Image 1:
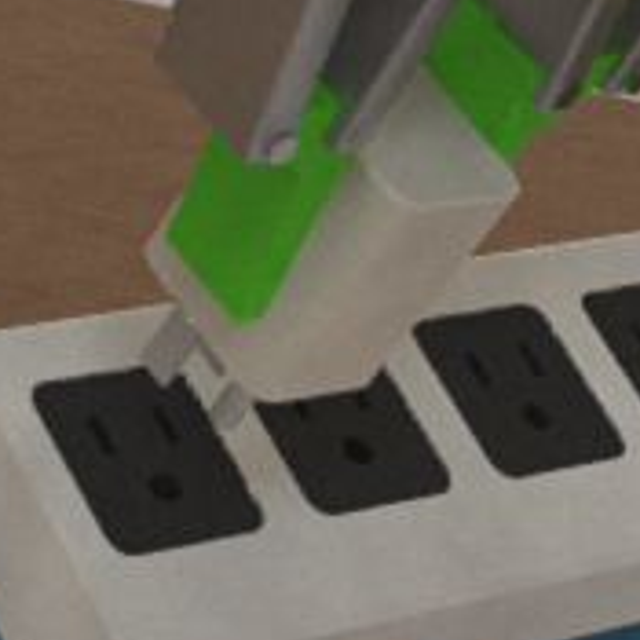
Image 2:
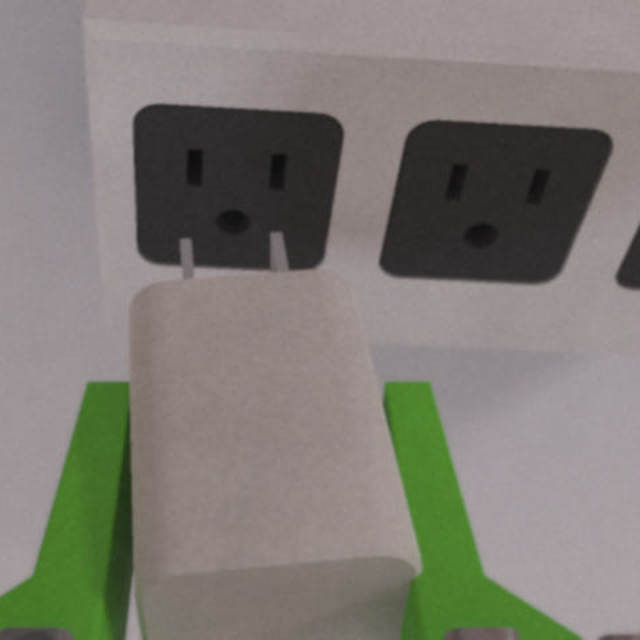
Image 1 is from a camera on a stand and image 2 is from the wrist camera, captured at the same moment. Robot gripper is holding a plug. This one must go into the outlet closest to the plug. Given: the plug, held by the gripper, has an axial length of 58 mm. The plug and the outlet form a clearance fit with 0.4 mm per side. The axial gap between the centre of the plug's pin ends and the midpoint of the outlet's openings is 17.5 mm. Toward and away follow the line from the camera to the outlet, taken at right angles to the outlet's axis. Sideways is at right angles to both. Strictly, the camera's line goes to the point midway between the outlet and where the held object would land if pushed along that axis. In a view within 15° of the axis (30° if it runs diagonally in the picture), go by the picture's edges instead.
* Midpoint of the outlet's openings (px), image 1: [148, 457]
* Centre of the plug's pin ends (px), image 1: [199, 392]
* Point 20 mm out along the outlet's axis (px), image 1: [205, 381]
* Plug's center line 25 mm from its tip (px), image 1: [283, 279]
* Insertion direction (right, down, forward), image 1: [-0.36, 0.54, 0.76]
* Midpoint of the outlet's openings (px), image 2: [234, 195]
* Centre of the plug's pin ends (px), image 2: [232, 277]
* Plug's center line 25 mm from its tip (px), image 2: [248, 408]
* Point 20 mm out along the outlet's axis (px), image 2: [231, 288]
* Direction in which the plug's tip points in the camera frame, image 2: [-0.10, -0.70, 0.71]
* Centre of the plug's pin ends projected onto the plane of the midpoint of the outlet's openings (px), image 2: [235, 196]
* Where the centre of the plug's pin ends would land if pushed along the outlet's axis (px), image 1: [149, 458]
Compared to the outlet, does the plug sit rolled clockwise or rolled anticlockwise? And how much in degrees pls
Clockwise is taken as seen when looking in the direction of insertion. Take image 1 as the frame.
3.8° anticlockwise
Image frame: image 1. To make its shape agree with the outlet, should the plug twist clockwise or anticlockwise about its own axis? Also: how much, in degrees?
3.8° clockwise
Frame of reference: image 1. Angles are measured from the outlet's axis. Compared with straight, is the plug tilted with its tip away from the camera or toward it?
It's tilted with its tip toward the camera.
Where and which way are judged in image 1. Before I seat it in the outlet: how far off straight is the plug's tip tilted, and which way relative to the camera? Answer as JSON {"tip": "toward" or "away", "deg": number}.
{"tip": "toward", "deg": 7.8}
